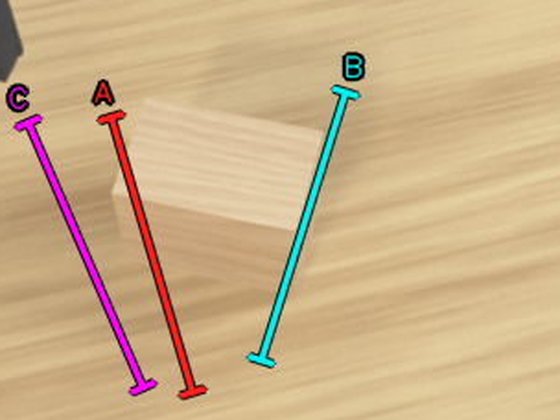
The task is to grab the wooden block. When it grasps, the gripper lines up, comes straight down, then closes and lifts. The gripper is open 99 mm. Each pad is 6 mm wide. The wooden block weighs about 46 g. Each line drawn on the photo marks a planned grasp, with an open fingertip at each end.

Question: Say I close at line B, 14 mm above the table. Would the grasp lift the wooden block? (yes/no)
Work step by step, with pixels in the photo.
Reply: Open fingertips: [261, 360] and [345, 92]
Way in: clear.
The fingers overlap it by 25 mm from their tips.
Width at the pads: 34 mm
Once gripped, the pads press on it head-on.
Weight: about 46 g
Center of mass: [222, 198], 26 mm horizontally from the middle of where it's gripped
The pads can hold that.
Answer: yes
